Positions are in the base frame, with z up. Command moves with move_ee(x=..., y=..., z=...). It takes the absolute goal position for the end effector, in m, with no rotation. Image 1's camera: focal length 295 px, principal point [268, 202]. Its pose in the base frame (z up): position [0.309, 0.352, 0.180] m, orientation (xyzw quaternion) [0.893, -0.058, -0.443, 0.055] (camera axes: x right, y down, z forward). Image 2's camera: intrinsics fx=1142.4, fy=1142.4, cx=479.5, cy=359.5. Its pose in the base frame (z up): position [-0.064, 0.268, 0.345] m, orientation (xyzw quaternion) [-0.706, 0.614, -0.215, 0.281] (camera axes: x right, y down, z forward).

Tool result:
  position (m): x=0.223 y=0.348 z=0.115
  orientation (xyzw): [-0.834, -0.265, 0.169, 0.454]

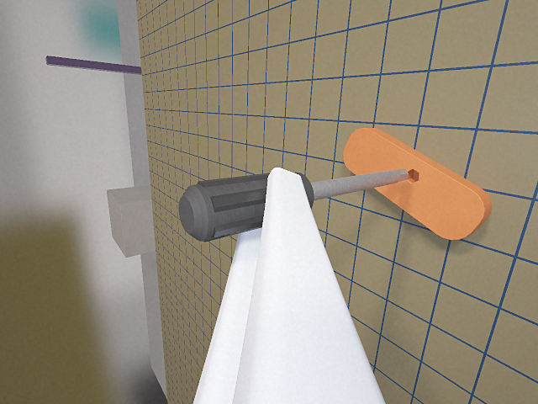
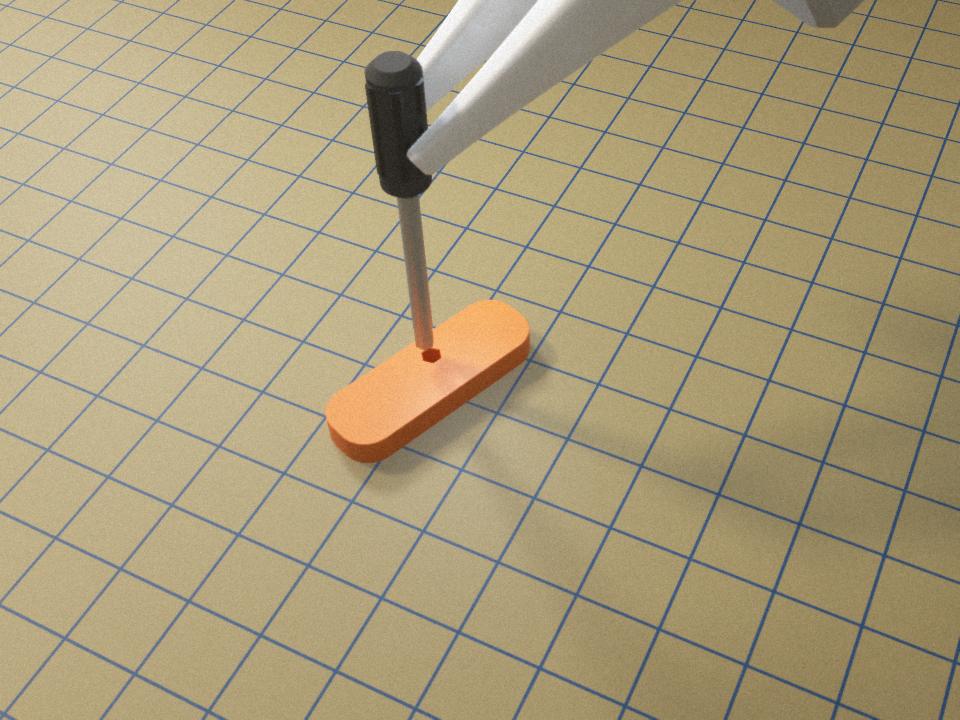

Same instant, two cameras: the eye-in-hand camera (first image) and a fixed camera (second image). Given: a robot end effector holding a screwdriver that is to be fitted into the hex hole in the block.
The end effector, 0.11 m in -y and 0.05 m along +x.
move_ee(x=0.273, y=0.238, z=0.115)
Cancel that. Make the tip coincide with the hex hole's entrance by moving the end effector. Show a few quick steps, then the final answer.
Now at x=0.223 y=0.348 z=0.115
Move by x=0.001 y=-0.002 z=-0.008
x: 0.223 + 0.001 = 0.224
y: 0.348 - 0.002 = 0.346
z: 0.115 - 0.008 = 0.107
=> move_ee(x=0.224, y=0.346, z=0.107)
